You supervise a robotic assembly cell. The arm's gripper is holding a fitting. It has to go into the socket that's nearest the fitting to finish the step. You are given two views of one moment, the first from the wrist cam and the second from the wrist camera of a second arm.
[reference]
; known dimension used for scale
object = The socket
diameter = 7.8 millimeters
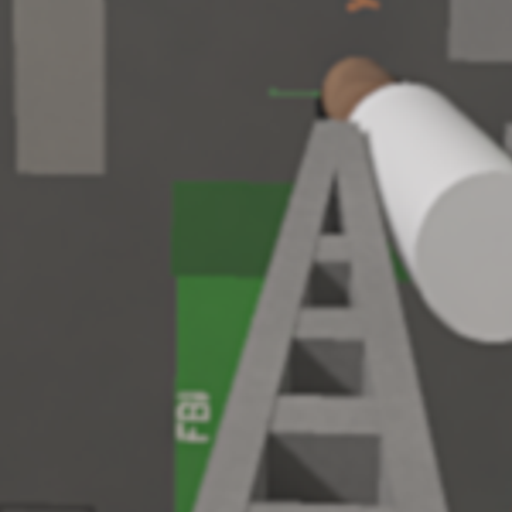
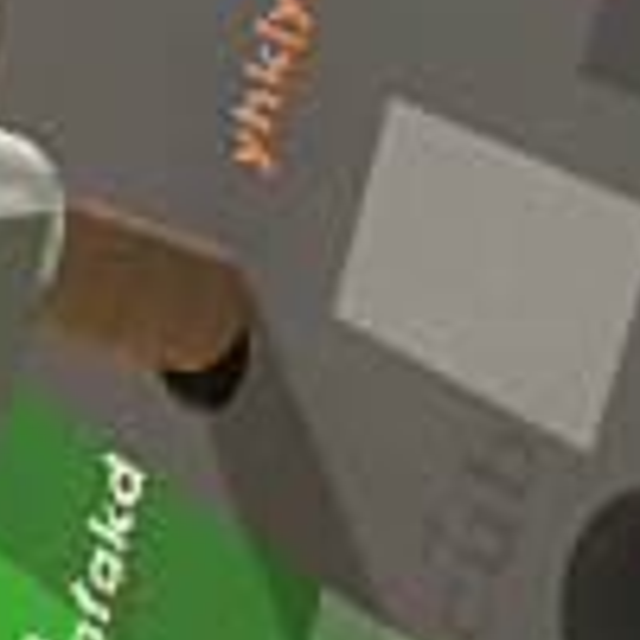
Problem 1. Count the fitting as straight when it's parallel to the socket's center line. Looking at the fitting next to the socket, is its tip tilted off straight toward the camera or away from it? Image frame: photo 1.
Its tip is tilted off away from the camera.

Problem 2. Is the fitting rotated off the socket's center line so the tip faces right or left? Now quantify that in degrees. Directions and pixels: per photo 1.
9.1° left

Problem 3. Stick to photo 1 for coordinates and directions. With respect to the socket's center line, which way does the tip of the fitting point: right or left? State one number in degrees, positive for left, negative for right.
9.1

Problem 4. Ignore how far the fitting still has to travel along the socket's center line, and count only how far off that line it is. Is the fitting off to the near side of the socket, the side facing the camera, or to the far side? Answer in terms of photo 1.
near

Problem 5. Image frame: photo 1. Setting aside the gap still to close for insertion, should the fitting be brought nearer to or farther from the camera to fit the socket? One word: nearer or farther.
farther

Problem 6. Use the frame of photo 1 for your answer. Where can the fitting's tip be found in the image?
(357, 93)

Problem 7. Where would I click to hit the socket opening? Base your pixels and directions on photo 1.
(354, 108)

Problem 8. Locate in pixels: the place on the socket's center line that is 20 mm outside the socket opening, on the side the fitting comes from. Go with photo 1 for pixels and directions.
(381, 239)

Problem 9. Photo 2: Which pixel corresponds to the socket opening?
(200, 345)

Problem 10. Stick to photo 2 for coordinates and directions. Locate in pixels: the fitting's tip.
(196, 308)

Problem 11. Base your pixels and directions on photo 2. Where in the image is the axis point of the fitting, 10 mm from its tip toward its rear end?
(82, 272)

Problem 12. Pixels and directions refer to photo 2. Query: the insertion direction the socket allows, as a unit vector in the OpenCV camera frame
[0.84, -0.06, 0.54]

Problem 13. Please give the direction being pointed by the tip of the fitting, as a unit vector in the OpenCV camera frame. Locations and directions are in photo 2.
[0.71, 0.16, 0.69]

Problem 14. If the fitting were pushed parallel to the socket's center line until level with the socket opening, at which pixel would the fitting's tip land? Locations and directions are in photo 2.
(212, 308)

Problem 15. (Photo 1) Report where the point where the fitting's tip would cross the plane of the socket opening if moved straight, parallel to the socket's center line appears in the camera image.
(356, 87)
